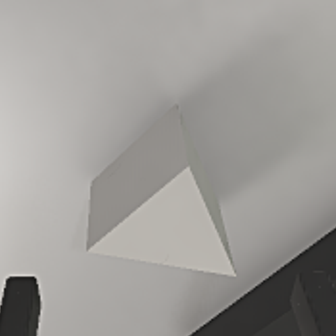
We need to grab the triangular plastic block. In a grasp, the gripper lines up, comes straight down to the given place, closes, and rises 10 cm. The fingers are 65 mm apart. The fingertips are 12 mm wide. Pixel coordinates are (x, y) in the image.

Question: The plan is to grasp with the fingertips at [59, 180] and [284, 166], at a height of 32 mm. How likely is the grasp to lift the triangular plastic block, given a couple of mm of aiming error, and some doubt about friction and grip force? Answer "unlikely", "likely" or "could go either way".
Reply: could go either way
